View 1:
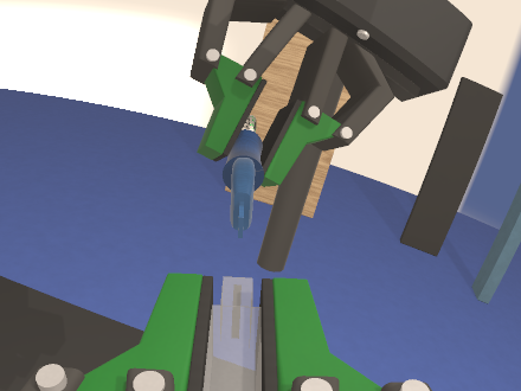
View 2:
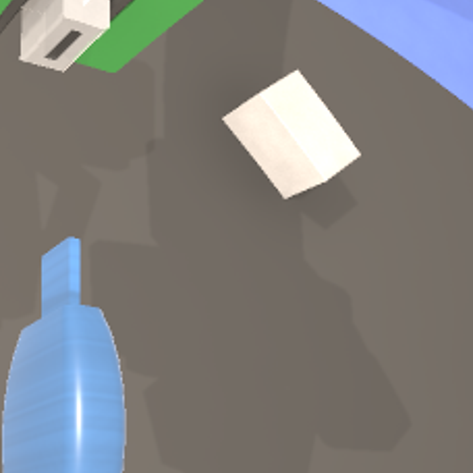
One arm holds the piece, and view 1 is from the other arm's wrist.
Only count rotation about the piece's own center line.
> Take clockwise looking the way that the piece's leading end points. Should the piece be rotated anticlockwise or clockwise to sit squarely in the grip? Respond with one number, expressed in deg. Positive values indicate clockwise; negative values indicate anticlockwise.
-27

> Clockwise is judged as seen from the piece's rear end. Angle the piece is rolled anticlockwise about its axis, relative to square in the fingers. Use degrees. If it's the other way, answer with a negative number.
-27
